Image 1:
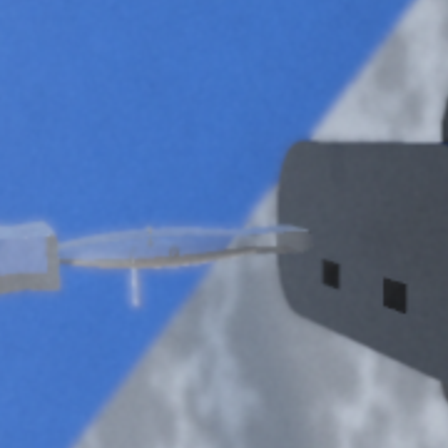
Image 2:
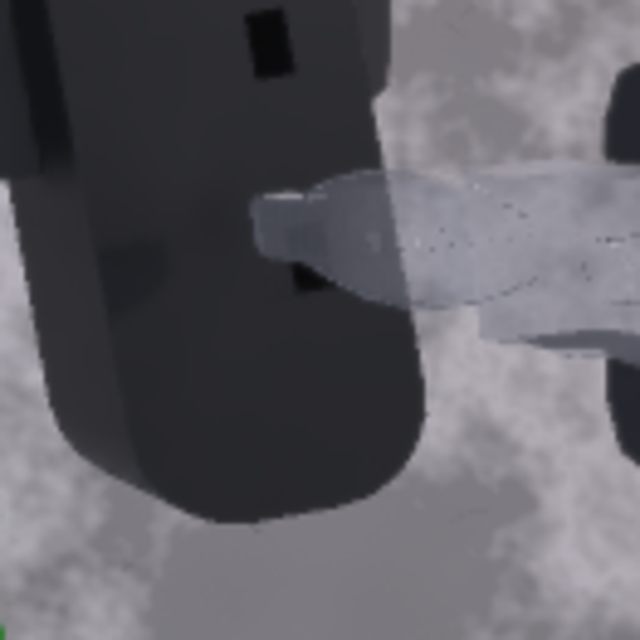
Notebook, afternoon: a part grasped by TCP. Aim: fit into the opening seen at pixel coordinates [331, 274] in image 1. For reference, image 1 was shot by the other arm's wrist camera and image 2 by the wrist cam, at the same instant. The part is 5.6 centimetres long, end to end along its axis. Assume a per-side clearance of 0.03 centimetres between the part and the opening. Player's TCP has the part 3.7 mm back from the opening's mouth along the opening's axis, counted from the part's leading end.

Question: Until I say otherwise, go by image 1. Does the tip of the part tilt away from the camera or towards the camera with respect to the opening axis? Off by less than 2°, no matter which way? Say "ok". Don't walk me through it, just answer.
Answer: ok
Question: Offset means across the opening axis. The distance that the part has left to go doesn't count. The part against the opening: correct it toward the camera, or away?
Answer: away
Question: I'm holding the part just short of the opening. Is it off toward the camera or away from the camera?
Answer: It's off toward the camera.
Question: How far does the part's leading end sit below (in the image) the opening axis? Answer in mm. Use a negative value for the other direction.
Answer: -3.8
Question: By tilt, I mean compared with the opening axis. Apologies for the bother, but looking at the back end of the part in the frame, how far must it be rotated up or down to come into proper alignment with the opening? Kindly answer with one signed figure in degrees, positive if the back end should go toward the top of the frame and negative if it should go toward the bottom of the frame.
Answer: +5°
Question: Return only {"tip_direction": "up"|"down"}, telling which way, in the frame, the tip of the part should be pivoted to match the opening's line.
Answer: {"tip_direction": "down"}
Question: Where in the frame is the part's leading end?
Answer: [307, 237]
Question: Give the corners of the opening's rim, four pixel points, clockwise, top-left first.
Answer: [322, 258], [340, 264], [339, 290], [322, 284]
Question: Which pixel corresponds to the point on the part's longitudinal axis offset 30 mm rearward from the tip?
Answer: [14, 256]
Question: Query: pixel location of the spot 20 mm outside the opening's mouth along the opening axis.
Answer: [139, 269]
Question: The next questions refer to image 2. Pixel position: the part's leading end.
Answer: [263, 223]
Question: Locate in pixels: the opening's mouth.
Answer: [310, 257]
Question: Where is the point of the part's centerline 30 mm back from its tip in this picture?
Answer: [571, 255]
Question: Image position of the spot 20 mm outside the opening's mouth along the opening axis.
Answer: [469, 287]
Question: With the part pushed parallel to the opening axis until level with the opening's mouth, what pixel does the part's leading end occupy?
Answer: [239, 219]
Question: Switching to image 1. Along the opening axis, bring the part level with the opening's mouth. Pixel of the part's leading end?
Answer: [344, 238]
